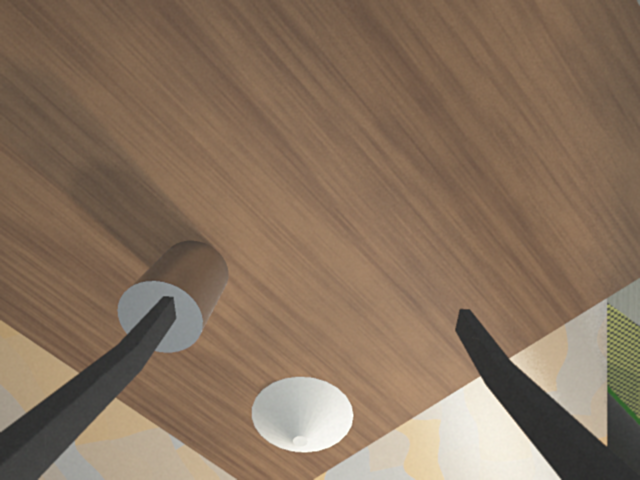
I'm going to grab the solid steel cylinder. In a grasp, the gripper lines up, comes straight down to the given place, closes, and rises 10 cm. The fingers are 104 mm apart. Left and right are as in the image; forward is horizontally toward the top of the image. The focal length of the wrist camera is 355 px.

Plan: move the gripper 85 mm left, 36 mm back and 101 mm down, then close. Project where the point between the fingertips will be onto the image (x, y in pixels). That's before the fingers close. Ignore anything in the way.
[193, 272]

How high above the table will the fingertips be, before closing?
3 mm

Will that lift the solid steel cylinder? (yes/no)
yes

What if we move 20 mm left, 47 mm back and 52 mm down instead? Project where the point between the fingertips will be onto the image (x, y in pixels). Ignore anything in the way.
[282, 332]

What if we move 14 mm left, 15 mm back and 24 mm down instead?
[287, 312]

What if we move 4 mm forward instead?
[316, 304]

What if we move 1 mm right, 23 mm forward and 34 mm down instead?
[321, 223]
